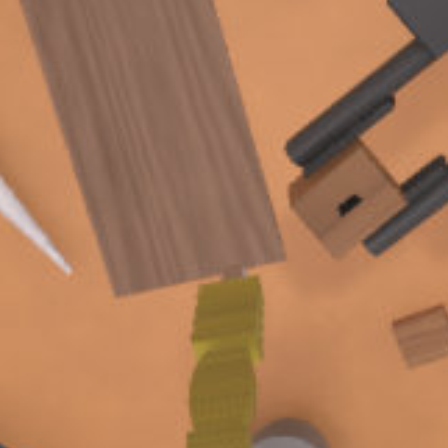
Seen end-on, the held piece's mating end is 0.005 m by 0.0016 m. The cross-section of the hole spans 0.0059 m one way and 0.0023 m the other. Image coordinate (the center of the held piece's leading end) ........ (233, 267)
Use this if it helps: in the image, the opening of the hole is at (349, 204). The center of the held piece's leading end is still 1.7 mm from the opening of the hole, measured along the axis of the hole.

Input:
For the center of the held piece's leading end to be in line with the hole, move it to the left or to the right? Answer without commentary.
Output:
right
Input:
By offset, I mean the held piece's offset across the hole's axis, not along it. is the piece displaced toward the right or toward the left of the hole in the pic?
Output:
toward the left
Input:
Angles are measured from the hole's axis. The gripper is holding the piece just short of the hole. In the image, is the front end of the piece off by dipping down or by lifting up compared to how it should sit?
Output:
up
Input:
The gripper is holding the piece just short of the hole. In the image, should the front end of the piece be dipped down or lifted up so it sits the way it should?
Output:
down
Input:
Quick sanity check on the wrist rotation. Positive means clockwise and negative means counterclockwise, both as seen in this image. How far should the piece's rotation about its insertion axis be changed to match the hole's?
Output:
-29°
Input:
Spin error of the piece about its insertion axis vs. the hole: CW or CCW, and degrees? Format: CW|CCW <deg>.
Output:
CW 29
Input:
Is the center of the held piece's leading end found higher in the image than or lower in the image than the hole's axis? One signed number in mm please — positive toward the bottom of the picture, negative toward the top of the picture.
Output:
13.1
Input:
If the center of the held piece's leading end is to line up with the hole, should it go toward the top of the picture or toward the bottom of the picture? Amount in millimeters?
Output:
up, 13.1 mm
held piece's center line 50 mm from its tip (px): (224, 378)
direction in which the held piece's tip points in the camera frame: [0.07, -0.41, 0.91]
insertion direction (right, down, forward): [0.07, -0.28, 0.96]
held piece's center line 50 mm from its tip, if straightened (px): (223, 339)
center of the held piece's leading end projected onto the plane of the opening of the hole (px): (233, 265)
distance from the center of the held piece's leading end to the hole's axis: 26.5 mm
